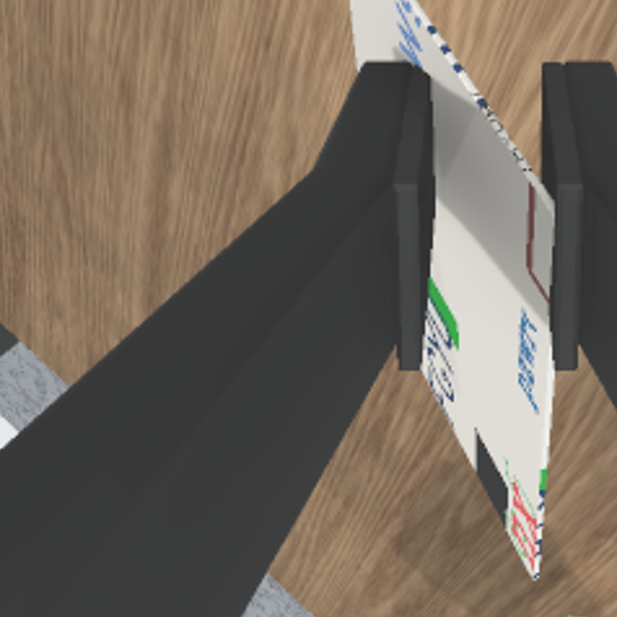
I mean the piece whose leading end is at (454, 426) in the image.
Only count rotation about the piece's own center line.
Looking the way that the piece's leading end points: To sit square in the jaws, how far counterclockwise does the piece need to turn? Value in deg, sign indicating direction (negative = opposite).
-27

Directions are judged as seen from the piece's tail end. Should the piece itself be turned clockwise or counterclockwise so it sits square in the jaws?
Clockwise

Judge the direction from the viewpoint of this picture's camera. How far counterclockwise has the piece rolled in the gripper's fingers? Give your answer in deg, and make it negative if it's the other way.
27

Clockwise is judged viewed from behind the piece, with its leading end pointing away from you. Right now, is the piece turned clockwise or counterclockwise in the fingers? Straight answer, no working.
Counterclockwise
